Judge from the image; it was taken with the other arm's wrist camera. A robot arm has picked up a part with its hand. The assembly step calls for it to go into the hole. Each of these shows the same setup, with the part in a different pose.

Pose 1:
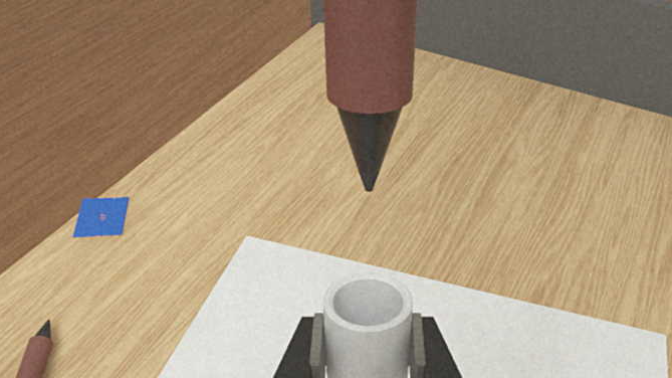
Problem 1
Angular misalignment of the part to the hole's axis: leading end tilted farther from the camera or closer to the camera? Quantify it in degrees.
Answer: 0°

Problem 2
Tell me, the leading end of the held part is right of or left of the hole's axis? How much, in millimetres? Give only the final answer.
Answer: 0 mm
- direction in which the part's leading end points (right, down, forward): [-0.01, 0.78, 0.63]

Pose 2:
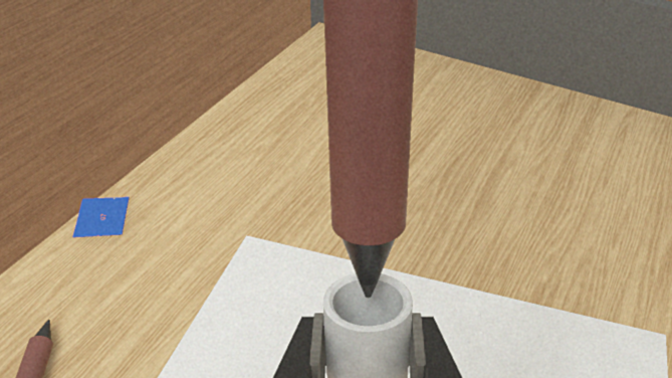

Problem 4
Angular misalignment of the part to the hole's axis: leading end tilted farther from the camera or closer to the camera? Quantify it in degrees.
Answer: 0°

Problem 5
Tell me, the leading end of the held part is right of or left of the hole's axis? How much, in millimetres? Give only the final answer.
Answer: 0 mm
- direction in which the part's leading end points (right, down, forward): [-0.01, 0.78, 0.63]

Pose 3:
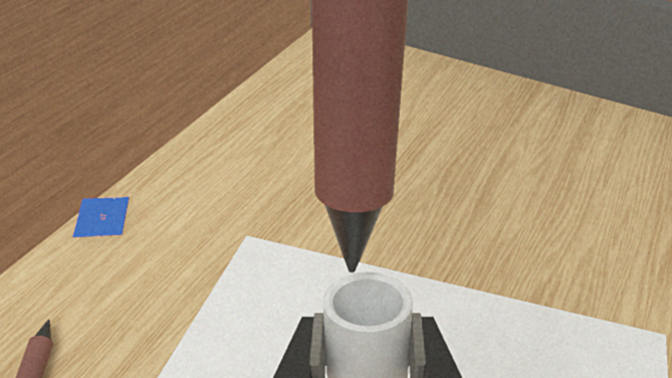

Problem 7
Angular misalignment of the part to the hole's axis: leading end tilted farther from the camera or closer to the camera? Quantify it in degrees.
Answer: closer, 1°

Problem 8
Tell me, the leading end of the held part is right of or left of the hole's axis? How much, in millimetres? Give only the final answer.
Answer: left, 4 mm
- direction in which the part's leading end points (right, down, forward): [-0.04, 0.78, 0.62]

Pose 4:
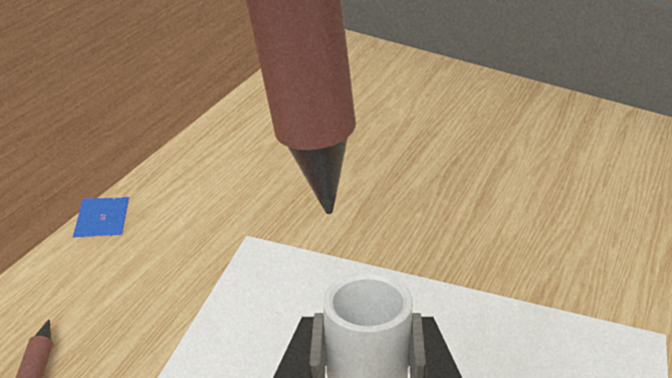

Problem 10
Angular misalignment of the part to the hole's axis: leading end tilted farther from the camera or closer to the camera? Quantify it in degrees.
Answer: farther, 3°

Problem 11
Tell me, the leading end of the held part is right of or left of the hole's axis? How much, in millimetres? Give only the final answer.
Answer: left, 8 mm
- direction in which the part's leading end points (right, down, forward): [0.09, 0.74, 0.67]

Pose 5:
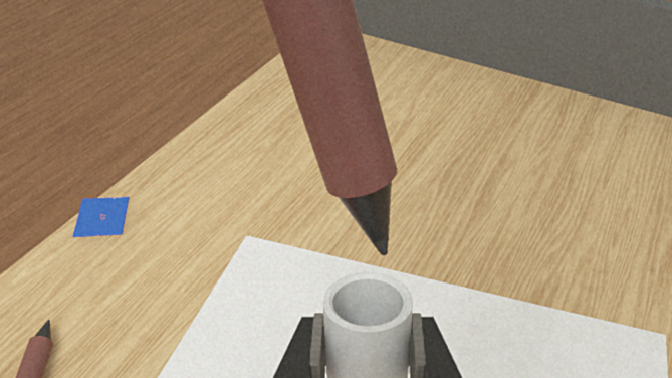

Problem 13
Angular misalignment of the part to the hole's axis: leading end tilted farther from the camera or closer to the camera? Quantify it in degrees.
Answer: closer, 3°

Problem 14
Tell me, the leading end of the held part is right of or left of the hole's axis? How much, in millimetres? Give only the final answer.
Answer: right, 3 mm
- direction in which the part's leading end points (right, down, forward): [0.25, 0.78, 0.57]

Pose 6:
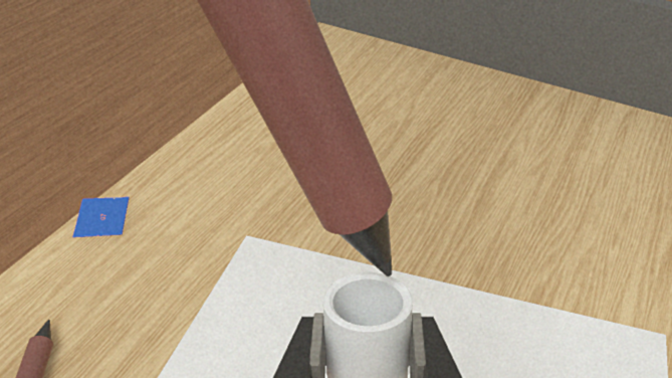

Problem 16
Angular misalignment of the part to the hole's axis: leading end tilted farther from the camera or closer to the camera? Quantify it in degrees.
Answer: farther, 6°

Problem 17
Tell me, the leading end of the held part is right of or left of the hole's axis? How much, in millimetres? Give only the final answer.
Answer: right, 5 mm
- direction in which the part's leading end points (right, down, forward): [0.35, 0.67, 0.65]

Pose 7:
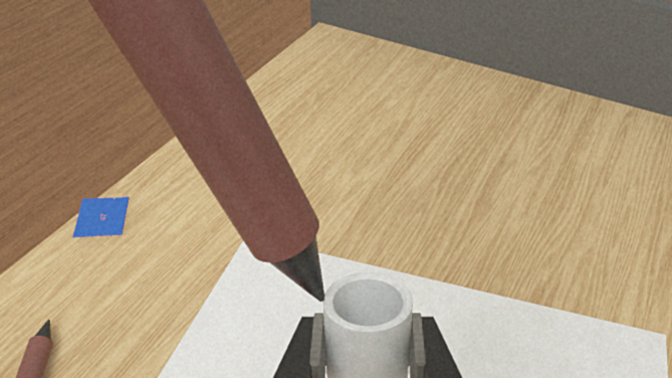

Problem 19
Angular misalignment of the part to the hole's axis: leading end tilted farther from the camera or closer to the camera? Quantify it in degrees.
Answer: farther, 4°

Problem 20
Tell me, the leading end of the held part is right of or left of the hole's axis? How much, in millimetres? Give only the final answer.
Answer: left, 10 mm
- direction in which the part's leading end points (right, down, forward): [0.34, 0.68, 0.65]

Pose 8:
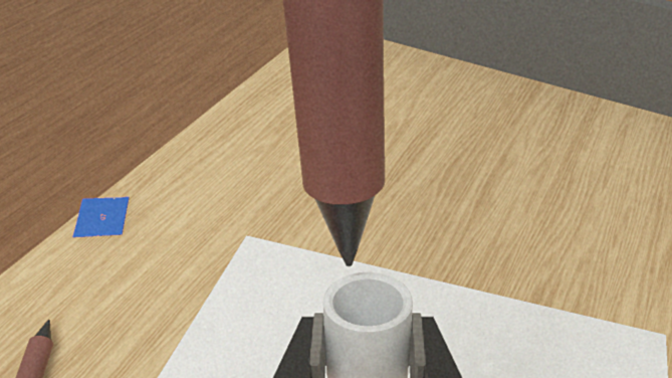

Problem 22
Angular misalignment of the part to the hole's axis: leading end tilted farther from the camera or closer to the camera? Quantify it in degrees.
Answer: 0°

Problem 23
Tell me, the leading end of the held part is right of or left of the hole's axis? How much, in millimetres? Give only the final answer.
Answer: left, 4 mm
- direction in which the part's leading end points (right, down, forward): [0.03, 0.77, 0.63]
